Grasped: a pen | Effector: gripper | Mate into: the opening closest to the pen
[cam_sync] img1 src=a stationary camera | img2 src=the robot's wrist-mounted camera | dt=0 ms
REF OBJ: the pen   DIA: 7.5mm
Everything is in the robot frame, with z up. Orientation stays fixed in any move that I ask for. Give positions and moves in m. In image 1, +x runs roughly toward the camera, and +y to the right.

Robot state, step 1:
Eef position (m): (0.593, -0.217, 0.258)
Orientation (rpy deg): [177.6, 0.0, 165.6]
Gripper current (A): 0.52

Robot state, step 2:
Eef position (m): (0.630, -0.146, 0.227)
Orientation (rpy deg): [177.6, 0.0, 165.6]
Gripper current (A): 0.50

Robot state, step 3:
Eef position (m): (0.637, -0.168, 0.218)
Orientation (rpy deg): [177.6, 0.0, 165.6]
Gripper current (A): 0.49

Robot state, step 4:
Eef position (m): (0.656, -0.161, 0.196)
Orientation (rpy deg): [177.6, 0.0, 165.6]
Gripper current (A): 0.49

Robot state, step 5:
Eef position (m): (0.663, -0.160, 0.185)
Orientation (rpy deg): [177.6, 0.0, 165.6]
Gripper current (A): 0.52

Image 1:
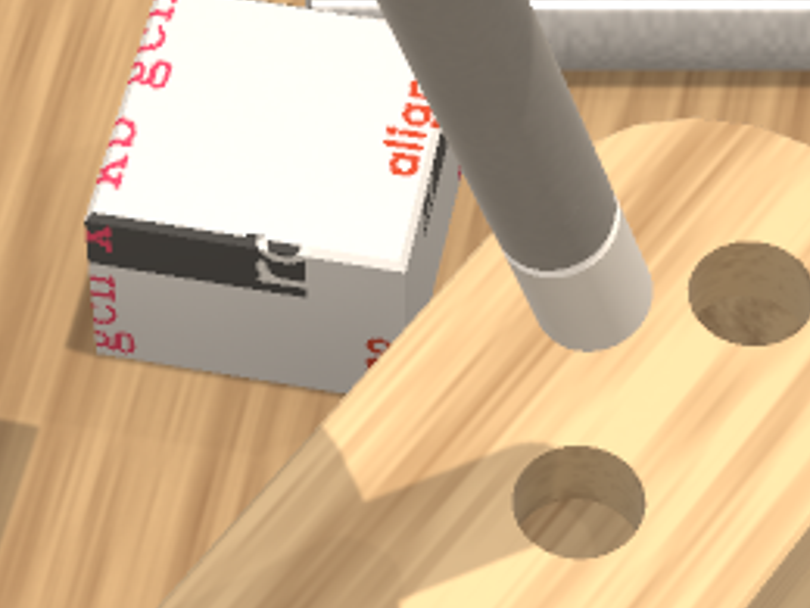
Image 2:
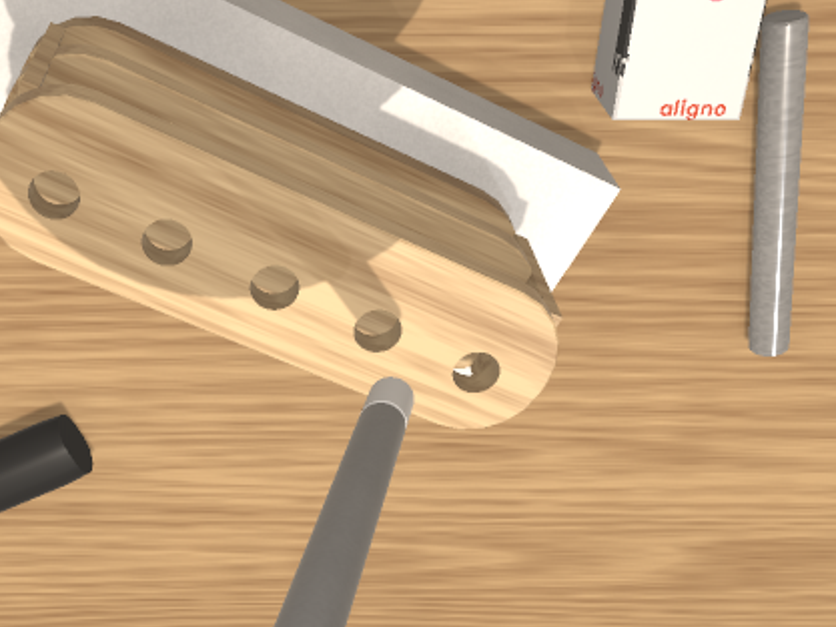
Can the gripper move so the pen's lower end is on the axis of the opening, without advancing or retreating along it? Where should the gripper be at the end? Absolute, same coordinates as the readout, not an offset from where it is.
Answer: (0.663, -0.161, 0.185)
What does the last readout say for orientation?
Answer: [177.6, 0.0, 165.6]
